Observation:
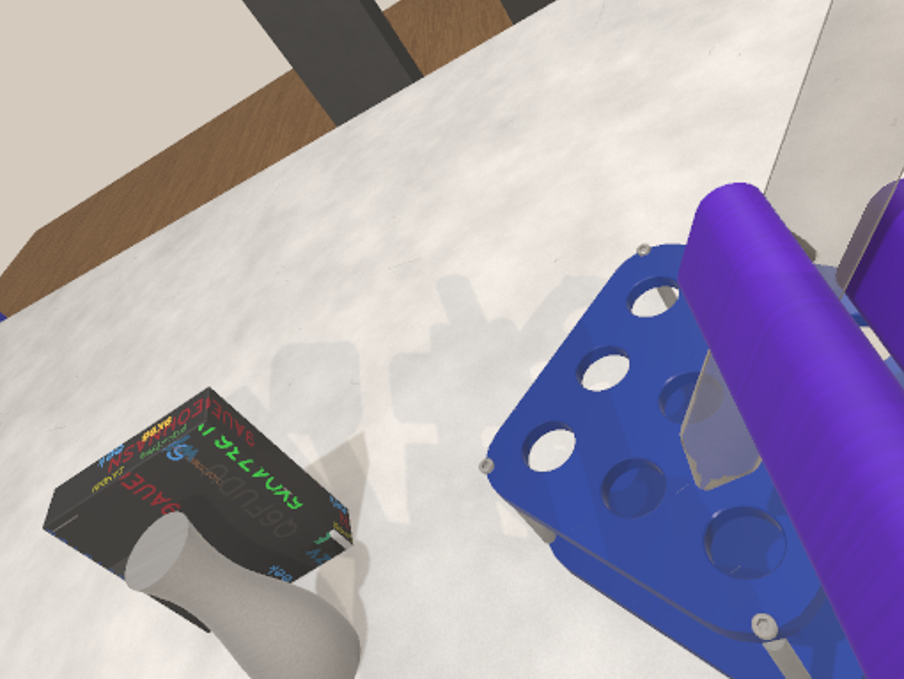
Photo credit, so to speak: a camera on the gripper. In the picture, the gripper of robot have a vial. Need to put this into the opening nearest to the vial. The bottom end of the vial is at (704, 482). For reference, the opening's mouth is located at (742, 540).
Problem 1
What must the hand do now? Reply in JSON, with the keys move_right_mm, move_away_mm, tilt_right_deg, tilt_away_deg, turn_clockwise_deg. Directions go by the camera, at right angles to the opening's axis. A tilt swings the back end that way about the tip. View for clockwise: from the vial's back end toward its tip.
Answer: {"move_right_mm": 0.5, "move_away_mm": 9.0, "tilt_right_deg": -30, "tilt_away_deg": 9, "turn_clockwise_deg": 0}
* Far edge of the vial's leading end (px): (700, 474)
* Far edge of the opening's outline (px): (723, 509)
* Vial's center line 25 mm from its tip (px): (738, 400)
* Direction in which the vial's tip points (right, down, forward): [0.04, 0.77, 0.63]
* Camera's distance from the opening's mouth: 19.7 cm
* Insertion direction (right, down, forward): [0.54, 0.69, 0.49]
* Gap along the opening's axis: 40 mm
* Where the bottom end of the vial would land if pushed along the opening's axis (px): (762, 575)
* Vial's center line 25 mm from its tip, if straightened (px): (659, 409)
